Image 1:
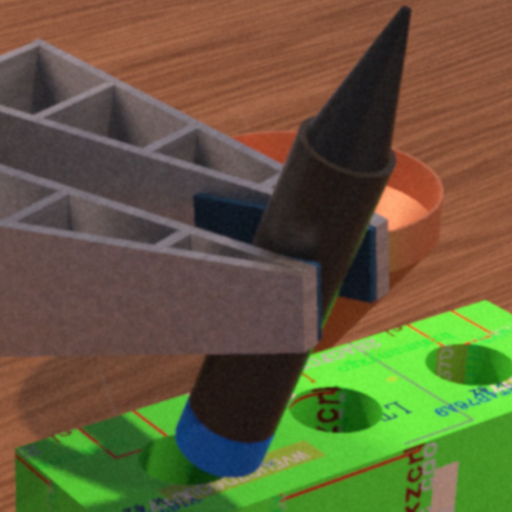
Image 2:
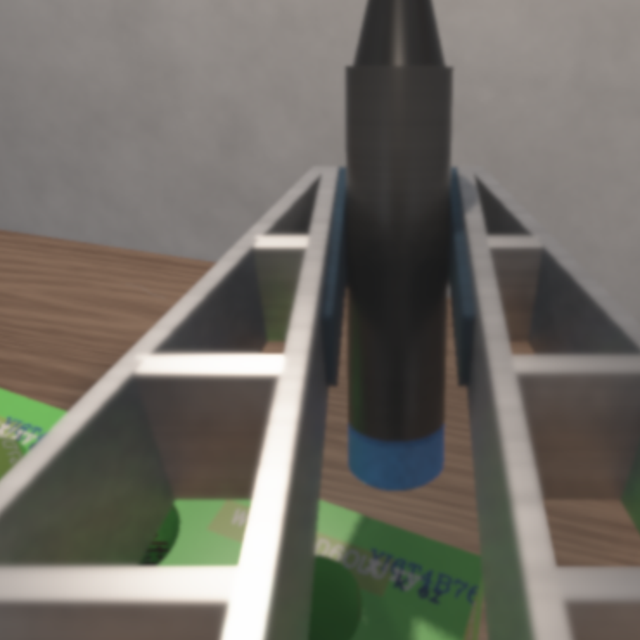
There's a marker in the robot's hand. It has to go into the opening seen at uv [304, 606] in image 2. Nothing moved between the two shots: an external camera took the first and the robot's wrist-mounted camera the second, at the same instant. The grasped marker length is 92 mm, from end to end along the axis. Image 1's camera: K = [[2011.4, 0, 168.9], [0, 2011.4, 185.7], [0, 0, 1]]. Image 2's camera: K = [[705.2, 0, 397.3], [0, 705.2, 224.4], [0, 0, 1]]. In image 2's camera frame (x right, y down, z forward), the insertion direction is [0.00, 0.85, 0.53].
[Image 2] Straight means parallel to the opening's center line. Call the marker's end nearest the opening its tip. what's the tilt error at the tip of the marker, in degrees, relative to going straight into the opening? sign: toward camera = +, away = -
+19°

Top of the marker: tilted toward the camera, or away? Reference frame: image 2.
Away

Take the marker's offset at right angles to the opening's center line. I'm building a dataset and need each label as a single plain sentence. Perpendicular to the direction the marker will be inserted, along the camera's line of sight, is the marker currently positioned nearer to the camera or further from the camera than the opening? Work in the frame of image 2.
It is positioned further from the camera.

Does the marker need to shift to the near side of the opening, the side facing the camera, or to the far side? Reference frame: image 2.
near

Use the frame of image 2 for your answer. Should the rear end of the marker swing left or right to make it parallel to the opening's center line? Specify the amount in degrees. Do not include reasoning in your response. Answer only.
left, 2°

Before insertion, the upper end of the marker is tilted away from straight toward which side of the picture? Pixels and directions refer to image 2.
Right

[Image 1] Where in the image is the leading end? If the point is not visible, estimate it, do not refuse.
(217, 448)

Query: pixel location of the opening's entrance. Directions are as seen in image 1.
(187, 459)

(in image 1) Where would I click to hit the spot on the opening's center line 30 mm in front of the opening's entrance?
(192, 314)

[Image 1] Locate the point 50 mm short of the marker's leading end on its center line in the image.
(313, 224)

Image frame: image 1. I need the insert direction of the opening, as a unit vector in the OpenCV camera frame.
[-0.02, 0.92, 0.39]

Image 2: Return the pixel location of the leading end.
(395, 467)

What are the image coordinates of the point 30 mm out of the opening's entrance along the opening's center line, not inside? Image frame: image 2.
(290, 484)

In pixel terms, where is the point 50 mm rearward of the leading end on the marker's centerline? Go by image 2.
(398, 172)

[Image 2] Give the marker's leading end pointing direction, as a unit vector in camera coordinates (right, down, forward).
[-0.01, 0.98, 0.21]

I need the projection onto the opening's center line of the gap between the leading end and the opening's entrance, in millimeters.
15 mm

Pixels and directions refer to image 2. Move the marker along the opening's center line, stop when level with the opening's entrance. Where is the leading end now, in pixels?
(395, 521)
